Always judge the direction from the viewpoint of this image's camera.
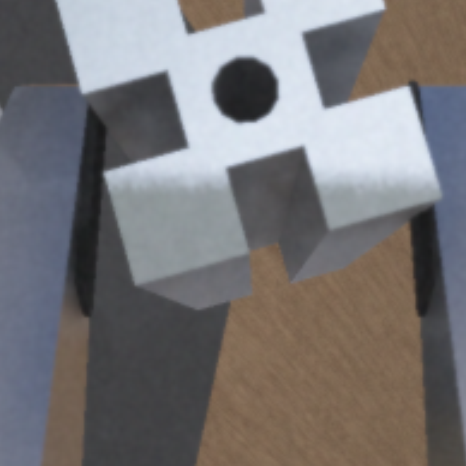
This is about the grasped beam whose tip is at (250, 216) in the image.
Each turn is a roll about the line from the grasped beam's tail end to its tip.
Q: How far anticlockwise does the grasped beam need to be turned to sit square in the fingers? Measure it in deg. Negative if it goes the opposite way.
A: -16

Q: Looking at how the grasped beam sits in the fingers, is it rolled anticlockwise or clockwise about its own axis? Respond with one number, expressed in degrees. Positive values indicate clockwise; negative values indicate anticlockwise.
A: -16
